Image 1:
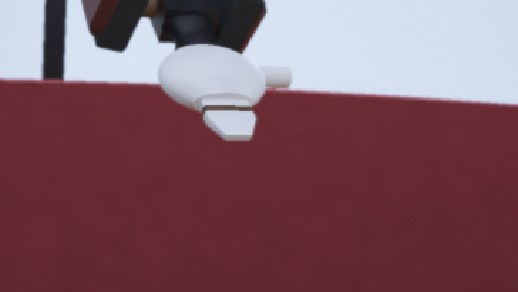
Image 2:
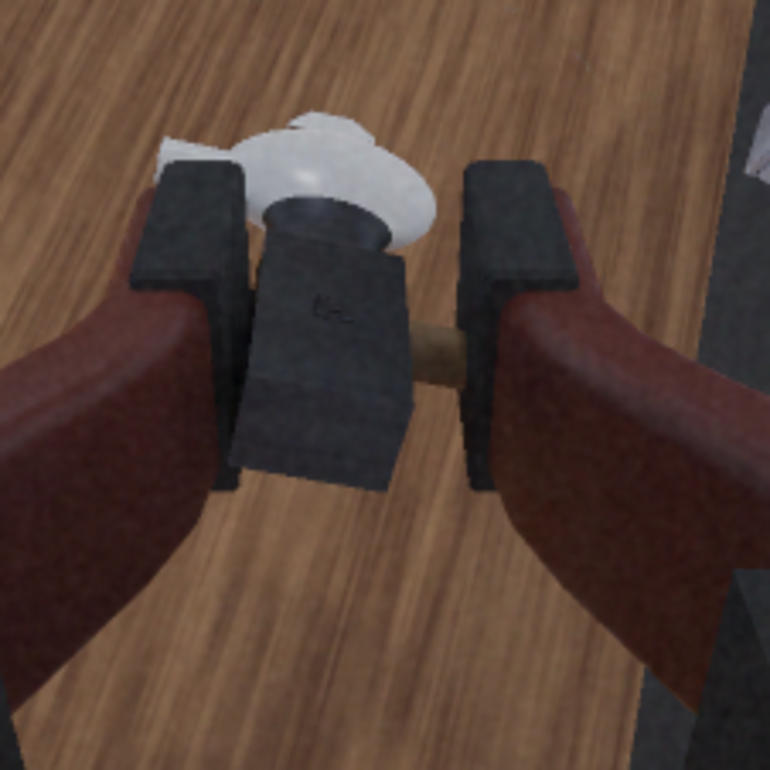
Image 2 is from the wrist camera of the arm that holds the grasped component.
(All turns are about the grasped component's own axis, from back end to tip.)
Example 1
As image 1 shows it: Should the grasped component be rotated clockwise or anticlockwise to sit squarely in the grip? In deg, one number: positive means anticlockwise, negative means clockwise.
-13.0

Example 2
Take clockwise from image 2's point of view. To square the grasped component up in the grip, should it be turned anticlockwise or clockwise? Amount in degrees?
13.0° anticlockwise

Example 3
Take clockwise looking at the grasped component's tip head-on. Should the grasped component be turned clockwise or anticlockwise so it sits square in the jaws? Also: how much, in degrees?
13.0° clockwise

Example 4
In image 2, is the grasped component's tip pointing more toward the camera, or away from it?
Away
